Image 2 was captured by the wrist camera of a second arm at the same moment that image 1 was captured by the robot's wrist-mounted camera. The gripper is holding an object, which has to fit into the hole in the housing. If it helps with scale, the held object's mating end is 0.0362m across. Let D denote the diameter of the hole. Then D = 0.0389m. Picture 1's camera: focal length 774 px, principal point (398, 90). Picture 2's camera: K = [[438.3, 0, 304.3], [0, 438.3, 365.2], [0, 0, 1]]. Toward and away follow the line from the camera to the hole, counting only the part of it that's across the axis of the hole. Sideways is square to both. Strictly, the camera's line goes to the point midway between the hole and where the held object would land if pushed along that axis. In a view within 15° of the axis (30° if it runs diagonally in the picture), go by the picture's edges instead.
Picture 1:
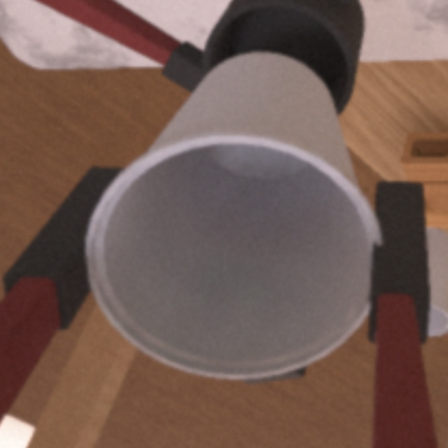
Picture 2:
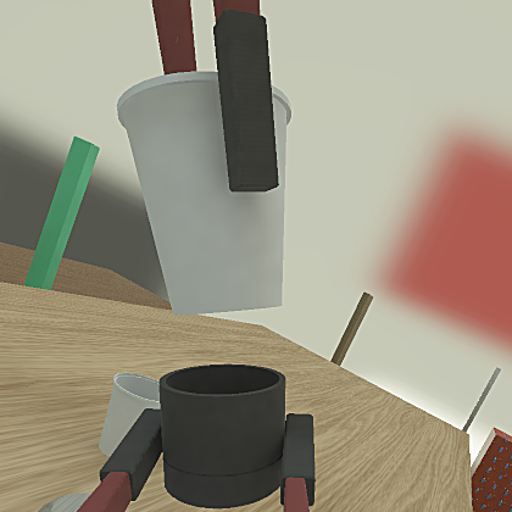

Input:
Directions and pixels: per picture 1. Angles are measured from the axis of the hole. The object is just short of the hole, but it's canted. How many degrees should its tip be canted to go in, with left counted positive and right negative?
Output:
-5°

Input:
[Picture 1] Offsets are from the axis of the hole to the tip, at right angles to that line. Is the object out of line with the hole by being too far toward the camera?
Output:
No

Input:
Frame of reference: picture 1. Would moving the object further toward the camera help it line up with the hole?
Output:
Yes

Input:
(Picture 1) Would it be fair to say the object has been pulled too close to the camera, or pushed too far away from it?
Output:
pushed

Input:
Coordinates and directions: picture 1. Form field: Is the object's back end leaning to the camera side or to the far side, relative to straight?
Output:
The back end leans 6° to the camera side.
